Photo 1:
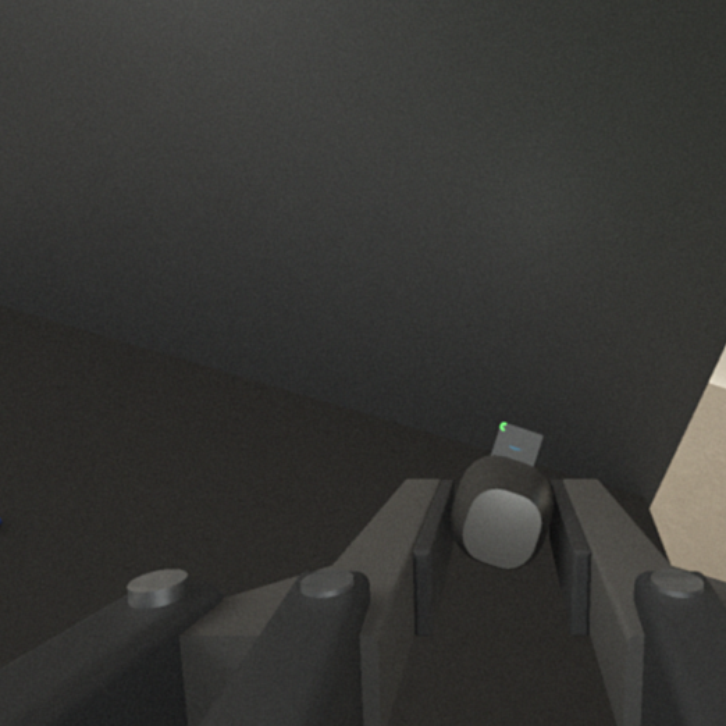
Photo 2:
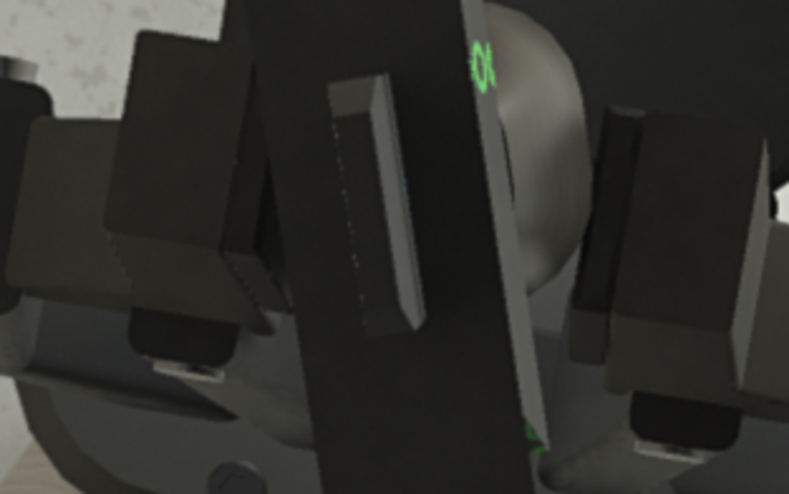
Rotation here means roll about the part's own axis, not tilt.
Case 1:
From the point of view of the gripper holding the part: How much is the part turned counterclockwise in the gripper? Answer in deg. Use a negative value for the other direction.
-18

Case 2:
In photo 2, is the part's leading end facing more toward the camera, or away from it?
Toward
